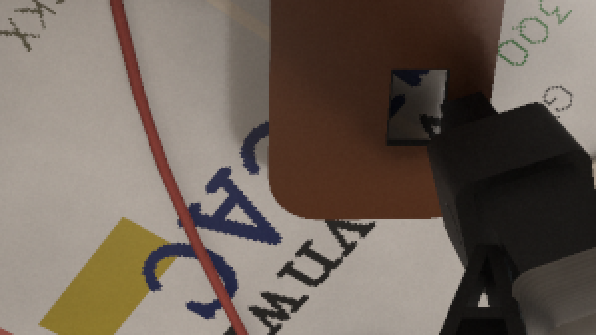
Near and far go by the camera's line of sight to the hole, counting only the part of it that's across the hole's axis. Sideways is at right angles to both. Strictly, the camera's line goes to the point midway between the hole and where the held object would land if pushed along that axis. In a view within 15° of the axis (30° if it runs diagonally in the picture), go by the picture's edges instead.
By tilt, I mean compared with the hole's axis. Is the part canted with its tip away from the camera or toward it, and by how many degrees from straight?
Tip toward the camera, 3°

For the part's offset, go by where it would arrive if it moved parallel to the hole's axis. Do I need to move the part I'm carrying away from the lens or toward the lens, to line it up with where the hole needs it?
I need to move it toward the lens.

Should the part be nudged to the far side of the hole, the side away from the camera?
No

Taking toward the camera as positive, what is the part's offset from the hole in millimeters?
-8 mm

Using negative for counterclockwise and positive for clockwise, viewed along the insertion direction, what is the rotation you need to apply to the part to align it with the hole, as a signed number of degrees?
+17°

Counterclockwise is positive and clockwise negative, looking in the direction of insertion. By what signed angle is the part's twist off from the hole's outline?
+17°

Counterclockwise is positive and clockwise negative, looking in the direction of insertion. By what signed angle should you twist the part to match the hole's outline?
-17°

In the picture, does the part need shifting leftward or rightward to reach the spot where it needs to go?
It needs shifting leftward.

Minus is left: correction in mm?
-9 mm

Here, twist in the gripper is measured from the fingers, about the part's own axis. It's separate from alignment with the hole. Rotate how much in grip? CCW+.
-14°

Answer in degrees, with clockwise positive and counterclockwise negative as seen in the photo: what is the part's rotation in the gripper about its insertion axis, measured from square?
-14°

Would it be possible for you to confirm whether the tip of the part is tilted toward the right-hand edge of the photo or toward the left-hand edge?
It is tilted toward the left-hand edge.
